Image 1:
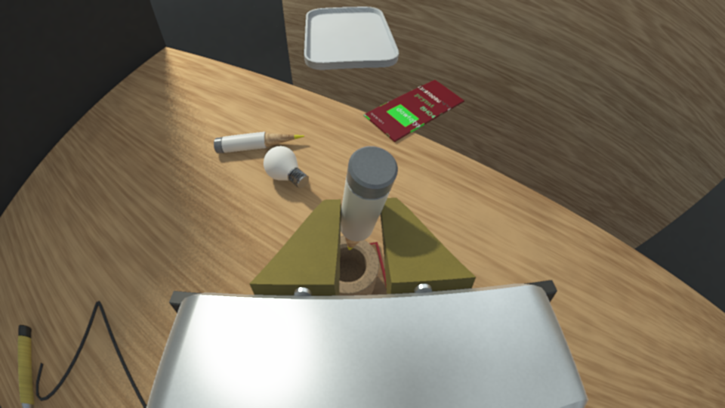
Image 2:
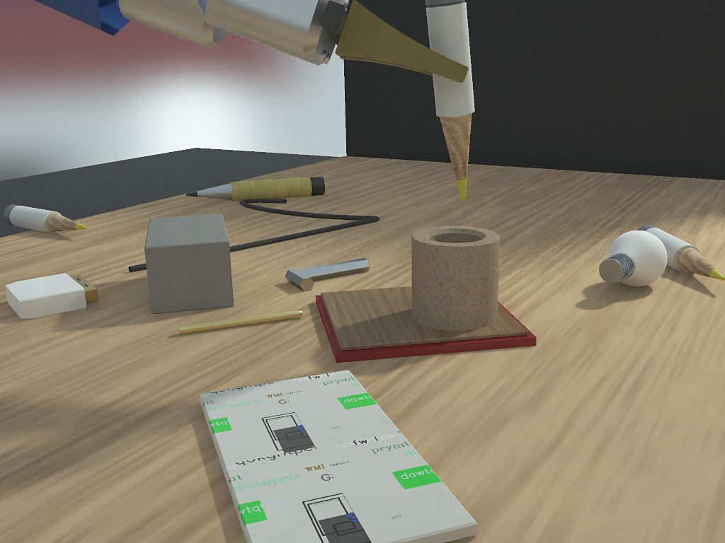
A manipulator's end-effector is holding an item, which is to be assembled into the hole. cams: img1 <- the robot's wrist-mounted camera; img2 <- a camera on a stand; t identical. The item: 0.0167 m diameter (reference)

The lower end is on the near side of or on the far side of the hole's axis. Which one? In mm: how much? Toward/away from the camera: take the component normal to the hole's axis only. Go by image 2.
near side, 0.8 mm
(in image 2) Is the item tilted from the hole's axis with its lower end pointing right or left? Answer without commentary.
right
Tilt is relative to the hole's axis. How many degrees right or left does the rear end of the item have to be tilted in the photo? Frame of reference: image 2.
6° right.
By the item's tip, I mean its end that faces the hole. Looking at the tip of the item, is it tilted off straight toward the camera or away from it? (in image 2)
Away
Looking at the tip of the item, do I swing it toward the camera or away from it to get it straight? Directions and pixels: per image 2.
Toward
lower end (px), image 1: [349, 248]
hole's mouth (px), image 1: [347, 263]
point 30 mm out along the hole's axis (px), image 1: [347, 244]
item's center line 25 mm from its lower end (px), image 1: [353, 234]
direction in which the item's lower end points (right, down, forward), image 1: [-0.12, 0.42, 0.90]
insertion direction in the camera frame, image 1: [-0.04, 0.52, 0.85]
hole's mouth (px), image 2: [455, 235]
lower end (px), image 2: [463, 199]
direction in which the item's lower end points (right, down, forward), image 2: [0.13, 0.92, 0.36]
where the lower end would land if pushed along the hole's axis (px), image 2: [462, 235]
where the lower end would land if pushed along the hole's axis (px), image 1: [349, 258]
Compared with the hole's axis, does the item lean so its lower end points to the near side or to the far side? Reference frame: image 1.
far side
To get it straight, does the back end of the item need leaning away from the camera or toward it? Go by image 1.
Away from the camera
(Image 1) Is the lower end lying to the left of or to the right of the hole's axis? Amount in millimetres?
right, 1.2 mm
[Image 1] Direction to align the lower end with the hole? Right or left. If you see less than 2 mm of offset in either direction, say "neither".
neither
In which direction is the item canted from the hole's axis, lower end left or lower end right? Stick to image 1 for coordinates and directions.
left
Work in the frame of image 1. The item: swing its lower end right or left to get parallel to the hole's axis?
right
